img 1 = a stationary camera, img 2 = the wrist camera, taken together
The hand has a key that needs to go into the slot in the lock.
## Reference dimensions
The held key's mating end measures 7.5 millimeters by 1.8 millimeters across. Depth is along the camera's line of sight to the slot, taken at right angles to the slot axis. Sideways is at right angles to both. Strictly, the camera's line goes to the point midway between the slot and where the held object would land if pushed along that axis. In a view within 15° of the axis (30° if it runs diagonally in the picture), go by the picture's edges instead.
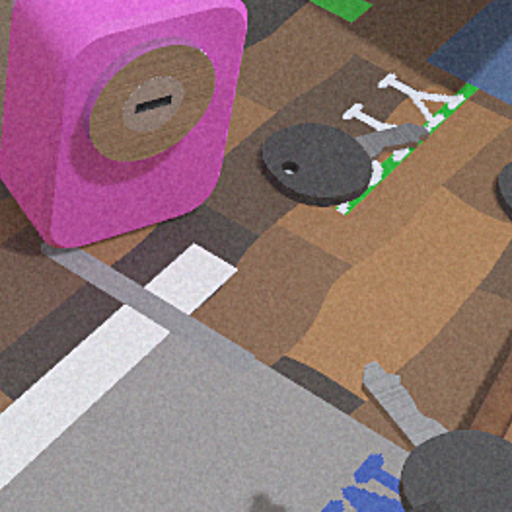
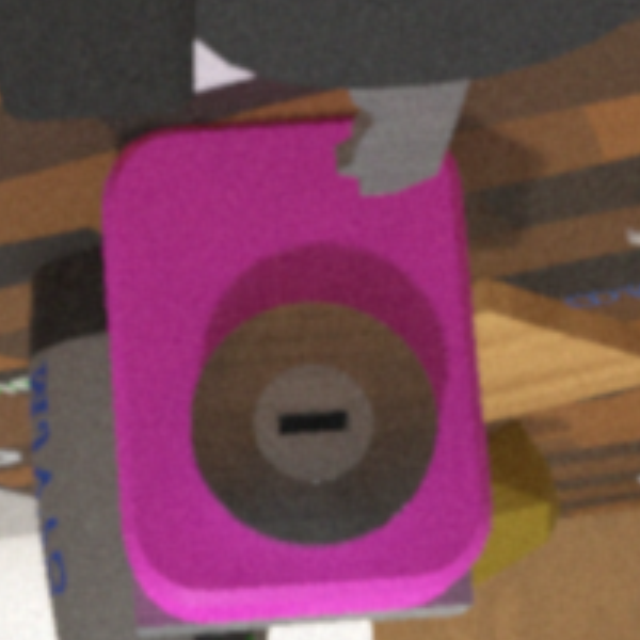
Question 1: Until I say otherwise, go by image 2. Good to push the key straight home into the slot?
Yes. It's lined up and straight, so push it straight in.
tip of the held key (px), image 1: (369, 366)
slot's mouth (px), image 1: (153, 104)
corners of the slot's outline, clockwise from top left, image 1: (135, 104), (172, 94), (170, 104), (134, 114)
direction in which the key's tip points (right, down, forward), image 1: [-0.53, -0.59, 0.61]
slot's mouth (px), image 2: (313, 422)
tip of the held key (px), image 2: (375, 181)
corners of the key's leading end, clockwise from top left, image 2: (357, 170), (391, 167), (393, 193), (360, 195)
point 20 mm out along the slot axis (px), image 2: (325, 378)
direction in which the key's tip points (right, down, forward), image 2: [0.01, 0.14, 0.99]
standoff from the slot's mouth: 74 mm
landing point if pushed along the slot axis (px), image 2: (312, 424)
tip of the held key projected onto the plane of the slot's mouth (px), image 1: (154, 103)
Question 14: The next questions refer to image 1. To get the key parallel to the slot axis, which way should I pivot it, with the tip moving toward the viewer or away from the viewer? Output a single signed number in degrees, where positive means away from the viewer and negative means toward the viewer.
0
